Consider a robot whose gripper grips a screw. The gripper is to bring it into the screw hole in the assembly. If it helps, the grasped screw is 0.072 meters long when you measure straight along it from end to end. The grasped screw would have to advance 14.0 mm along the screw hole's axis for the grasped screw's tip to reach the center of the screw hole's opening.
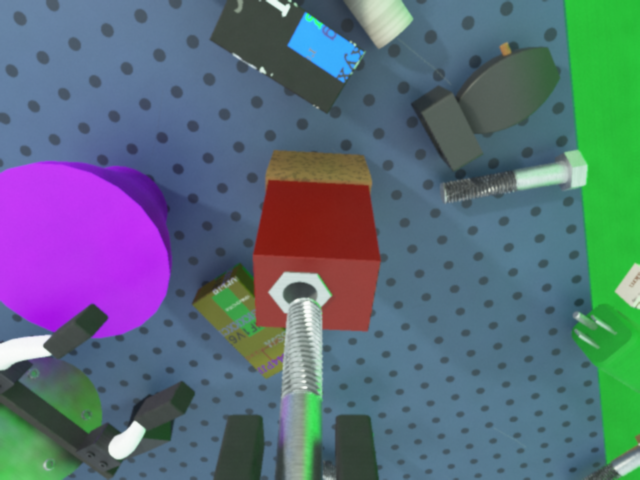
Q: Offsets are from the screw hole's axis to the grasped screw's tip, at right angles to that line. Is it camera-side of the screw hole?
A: Yes.
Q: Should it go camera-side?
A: No.
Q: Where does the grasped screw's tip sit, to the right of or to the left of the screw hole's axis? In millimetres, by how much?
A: right, 2 mm
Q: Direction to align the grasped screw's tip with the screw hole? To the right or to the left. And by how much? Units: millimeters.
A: left, 2 mm
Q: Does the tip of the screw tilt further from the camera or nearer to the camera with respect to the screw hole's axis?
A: further
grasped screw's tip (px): (304, 309)
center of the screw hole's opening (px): (300, 294)
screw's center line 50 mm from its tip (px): (299, 446)
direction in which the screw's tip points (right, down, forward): [0.00, -0.57, 0.82]
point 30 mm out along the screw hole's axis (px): (296, 358)
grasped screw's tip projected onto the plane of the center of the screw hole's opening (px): (306, 282)
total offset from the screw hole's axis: 7 mm
